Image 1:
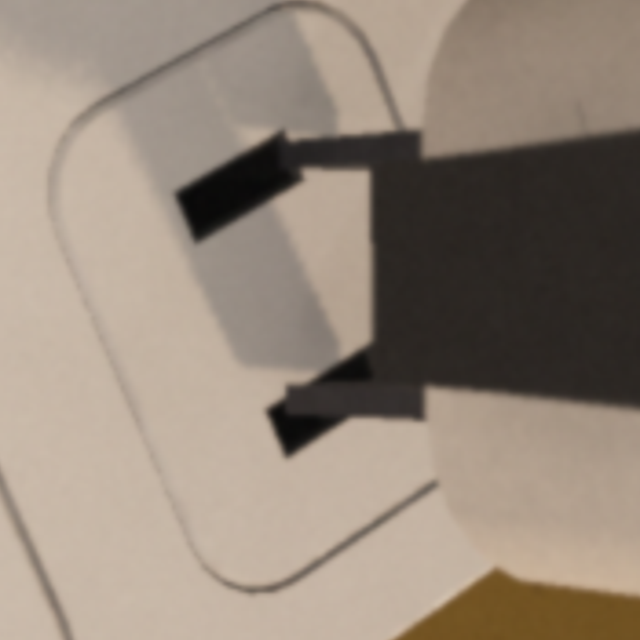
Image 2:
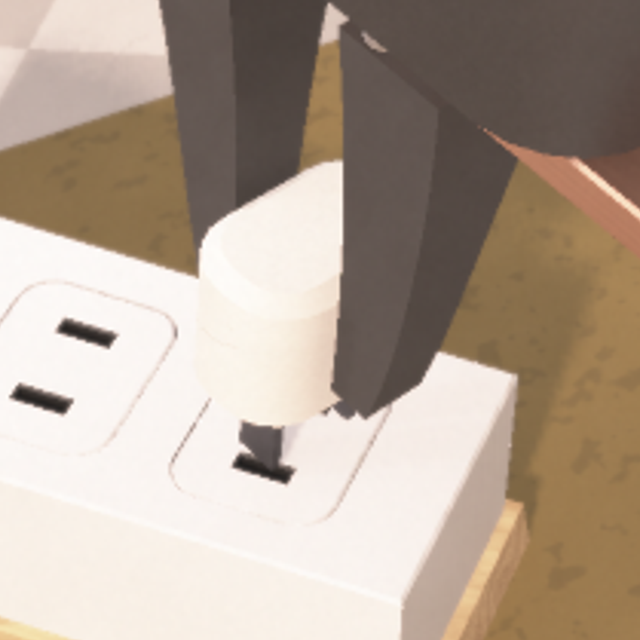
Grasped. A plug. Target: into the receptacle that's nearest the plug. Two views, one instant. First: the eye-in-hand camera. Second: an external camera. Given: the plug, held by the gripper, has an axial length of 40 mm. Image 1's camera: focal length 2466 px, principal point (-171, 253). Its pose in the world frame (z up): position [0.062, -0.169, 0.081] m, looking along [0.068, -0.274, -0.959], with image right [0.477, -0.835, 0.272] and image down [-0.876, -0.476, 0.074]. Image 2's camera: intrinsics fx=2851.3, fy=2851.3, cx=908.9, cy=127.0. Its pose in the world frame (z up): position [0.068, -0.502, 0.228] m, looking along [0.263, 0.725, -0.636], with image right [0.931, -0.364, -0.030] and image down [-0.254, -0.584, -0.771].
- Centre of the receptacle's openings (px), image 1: (284, 294)
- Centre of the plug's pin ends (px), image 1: (324, 276)
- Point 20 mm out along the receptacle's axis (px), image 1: (551, 294)
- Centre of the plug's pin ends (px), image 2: (297, 429)
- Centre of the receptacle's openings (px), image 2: (283, 433)
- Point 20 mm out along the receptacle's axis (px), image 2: (286, 328)
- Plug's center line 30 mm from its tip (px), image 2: (313, 278)
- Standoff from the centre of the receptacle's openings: 1 mm
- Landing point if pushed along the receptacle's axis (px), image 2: (297, 436)
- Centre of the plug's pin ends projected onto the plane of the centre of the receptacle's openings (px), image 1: (309, 276)
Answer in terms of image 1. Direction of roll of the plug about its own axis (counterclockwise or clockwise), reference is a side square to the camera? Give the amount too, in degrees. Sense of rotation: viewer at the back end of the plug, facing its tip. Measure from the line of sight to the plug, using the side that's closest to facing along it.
Counterclockwise, 0.1°
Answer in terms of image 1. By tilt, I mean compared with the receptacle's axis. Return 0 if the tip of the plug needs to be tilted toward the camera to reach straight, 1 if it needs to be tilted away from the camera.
1
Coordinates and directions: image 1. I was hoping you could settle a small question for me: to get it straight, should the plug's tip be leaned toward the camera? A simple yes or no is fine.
No
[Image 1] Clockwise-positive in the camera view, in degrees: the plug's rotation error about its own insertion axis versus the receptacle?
25.8°
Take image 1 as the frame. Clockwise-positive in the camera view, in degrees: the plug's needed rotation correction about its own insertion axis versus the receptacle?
-25.8°
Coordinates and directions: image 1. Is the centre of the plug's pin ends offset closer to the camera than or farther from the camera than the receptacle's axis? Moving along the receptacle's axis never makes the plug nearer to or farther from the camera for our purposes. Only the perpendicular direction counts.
Farther
